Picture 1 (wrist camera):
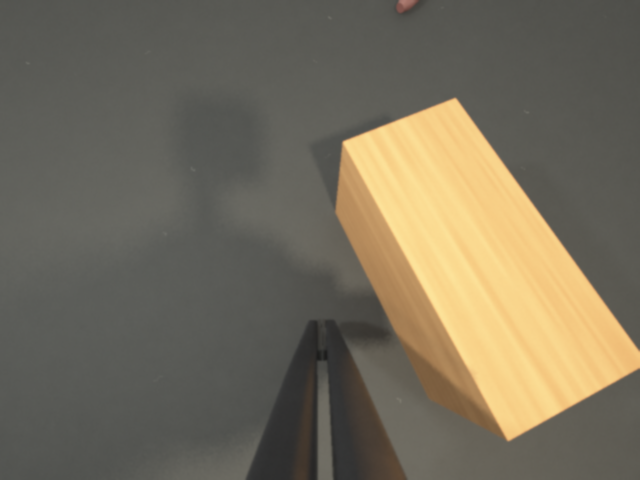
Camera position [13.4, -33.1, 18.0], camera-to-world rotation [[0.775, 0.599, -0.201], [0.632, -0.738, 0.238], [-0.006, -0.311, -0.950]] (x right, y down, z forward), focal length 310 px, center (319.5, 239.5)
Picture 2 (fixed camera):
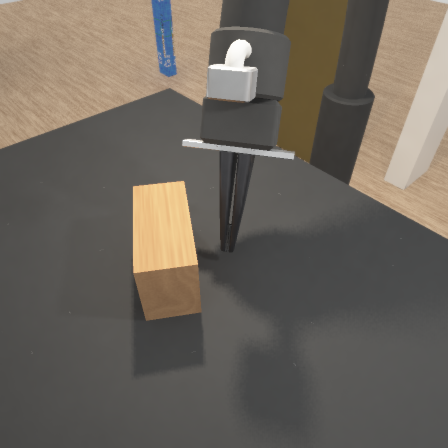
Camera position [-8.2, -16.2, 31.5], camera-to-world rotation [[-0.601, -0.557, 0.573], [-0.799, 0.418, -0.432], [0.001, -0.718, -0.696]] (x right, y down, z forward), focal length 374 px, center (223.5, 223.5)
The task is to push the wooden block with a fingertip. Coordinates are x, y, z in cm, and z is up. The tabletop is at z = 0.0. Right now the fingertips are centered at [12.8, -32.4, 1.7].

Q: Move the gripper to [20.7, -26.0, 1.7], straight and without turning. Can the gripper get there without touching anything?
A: No.
